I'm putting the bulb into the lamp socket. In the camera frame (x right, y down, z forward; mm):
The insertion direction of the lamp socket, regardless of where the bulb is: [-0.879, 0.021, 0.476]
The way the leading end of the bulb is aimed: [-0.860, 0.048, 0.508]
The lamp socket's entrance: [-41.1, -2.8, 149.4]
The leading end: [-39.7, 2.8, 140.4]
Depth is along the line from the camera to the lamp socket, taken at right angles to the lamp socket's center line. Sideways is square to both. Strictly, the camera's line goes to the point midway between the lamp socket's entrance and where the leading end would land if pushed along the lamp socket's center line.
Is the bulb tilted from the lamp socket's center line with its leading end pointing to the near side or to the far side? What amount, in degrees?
2° to the far side
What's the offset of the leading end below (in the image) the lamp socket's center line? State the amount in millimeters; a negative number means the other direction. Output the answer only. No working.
6
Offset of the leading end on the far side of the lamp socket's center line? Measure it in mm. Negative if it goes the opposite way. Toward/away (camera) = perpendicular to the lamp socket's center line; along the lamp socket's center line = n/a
-7
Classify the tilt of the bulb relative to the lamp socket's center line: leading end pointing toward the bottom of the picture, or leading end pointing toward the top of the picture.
Down
